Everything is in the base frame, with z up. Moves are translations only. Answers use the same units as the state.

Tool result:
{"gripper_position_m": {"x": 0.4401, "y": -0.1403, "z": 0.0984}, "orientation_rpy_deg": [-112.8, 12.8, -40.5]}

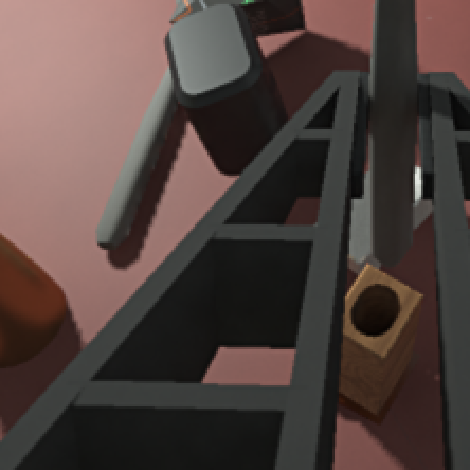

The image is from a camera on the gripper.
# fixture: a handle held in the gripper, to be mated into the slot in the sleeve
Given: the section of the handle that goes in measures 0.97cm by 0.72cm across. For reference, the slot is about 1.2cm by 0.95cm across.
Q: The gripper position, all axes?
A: {"x": 0.4401, "y": -0.1403, "z": 0.0984}
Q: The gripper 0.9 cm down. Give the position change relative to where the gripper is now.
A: {"x": 0.0000, "y": 0.0000, "z": -0.0090}
